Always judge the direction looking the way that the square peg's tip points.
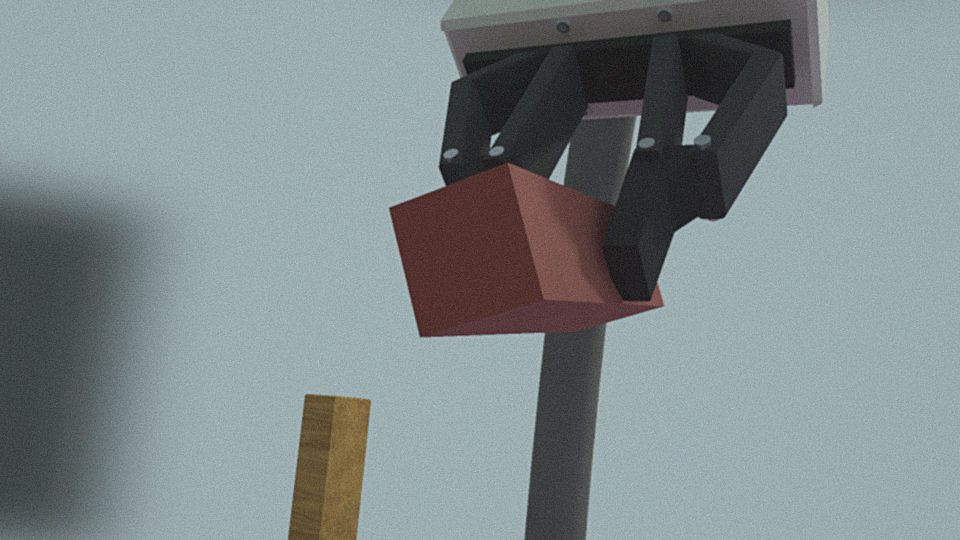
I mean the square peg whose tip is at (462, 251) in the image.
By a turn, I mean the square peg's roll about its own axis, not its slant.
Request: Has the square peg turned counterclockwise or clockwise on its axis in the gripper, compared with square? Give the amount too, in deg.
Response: Clockwise, 17°
